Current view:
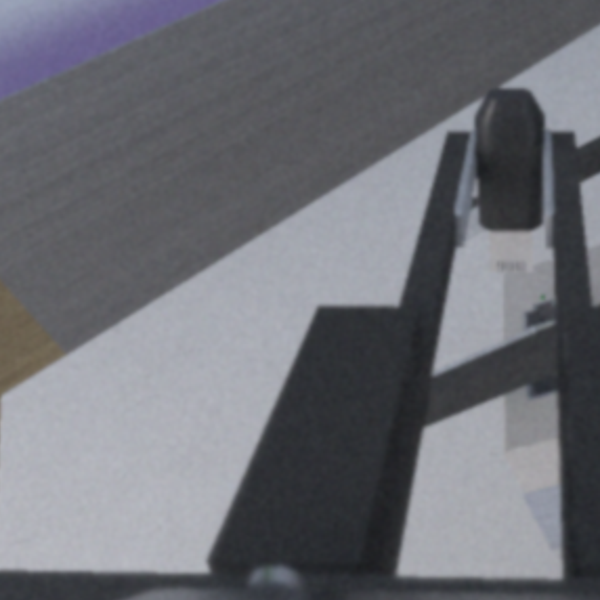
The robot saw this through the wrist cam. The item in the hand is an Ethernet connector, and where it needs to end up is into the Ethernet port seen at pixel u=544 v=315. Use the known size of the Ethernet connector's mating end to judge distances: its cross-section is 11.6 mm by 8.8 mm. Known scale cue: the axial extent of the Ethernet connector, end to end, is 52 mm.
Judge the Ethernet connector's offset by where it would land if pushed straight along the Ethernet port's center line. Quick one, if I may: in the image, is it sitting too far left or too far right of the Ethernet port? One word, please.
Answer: left

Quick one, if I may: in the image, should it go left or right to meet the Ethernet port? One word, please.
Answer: right

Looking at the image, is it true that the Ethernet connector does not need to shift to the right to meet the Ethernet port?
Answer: No

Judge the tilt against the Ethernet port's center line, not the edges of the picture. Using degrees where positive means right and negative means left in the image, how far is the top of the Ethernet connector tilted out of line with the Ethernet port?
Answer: 18°

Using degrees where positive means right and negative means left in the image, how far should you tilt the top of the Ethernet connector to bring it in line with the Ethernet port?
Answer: -18°

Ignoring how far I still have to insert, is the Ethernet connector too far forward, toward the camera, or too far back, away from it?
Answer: It's too far forward.

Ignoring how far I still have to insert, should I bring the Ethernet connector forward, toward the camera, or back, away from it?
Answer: I should bring it back.
